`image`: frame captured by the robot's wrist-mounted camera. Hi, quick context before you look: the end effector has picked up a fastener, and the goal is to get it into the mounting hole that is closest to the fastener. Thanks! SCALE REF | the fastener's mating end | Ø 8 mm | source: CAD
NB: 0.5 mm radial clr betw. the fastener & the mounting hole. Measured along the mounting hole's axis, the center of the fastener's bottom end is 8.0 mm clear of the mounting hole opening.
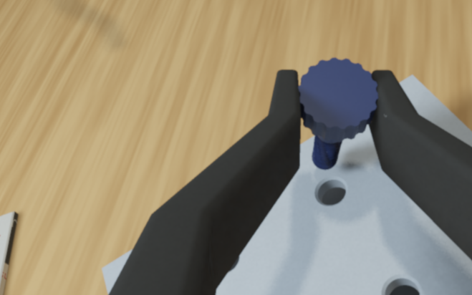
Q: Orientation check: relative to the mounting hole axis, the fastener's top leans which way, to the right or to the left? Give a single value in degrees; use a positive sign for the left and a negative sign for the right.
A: -13
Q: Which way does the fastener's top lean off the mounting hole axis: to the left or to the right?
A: Right
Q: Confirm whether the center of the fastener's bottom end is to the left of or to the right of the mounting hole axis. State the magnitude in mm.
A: Right, 3 mm
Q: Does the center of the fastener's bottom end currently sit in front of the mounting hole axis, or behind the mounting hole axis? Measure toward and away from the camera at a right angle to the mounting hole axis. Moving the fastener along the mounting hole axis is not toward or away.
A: Behind
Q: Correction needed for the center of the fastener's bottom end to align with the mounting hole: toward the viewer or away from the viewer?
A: Toward
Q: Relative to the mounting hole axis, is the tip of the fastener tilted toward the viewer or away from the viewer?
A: Away
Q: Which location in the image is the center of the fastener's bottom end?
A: (324, 158)
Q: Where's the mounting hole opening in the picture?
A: (331, 190)
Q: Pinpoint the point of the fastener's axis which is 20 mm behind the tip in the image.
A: (330, 131)
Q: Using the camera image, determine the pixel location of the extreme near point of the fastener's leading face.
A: (329, 169)
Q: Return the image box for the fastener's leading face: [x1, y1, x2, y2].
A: [311, 146, 337, 170]
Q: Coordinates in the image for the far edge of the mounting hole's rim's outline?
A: (325, 180)
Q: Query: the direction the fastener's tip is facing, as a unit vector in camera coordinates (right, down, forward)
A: [0.02, 0.46, 0.89]
